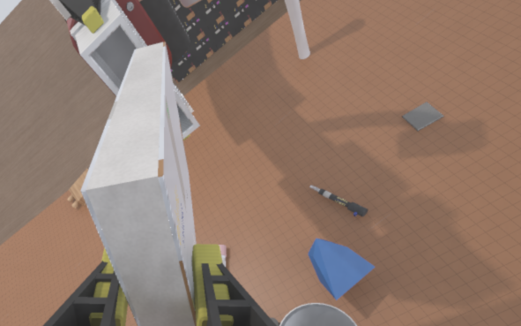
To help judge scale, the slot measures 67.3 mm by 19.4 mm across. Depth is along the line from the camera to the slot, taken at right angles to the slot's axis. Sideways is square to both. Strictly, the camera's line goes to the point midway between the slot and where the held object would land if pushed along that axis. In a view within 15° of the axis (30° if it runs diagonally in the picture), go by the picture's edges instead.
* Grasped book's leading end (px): (163, 112)
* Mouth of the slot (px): (147, 94)
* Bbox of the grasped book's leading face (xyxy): [134, 41, 187, 168]
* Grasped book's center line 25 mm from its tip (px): (163, 130)
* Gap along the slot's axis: 14.0 mm
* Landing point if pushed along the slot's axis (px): (157, 101)
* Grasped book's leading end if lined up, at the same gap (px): (153, 105)
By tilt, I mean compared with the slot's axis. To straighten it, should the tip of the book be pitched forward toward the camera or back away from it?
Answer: The tip should be pitched forward toward the camera.
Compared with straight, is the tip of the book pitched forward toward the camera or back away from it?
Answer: The tip is pitched back away from the camera.
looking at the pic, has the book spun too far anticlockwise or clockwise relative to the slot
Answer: clockwise
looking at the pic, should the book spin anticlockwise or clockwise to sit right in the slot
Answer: anticlockwise
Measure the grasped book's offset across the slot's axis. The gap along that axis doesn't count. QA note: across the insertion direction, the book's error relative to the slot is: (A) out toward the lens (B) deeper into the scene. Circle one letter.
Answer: B
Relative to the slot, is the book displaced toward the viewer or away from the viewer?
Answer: Away from the viewer
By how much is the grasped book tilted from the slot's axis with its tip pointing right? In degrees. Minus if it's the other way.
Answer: 10
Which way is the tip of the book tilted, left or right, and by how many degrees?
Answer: Right, 10 degrees
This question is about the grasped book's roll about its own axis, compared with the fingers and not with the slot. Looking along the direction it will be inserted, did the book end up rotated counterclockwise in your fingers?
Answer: Yes
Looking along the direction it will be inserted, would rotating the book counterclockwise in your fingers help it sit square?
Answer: No
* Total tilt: 17 deg
